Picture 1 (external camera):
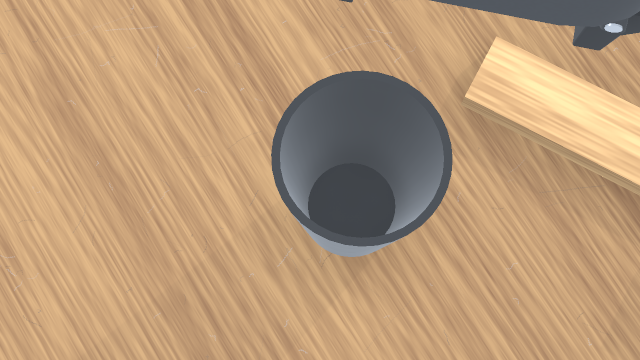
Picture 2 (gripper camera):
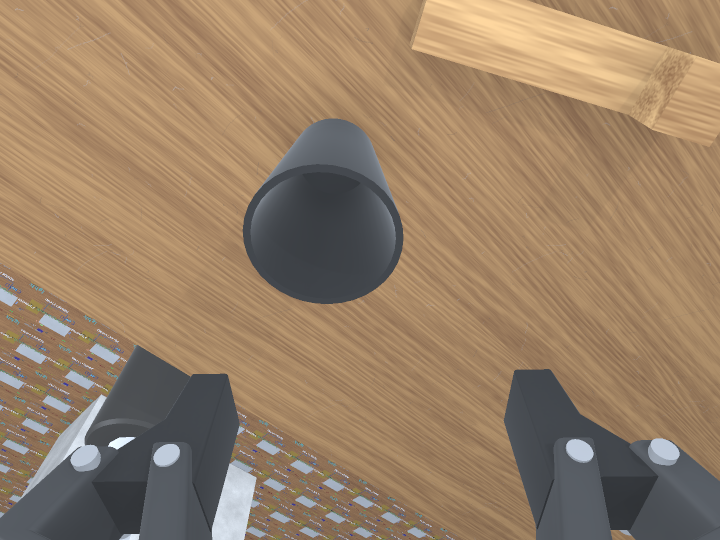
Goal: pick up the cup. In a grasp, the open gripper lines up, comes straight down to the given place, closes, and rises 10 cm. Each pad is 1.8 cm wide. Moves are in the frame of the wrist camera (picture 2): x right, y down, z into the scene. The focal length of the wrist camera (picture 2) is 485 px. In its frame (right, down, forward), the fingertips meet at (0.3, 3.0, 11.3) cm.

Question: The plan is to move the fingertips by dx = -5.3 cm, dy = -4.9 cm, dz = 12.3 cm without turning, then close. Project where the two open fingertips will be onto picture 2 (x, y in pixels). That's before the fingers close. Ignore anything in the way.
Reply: (191, 232) and (321, 230)

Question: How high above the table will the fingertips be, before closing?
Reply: 8.7 cm

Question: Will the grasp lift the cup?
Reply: Yes.
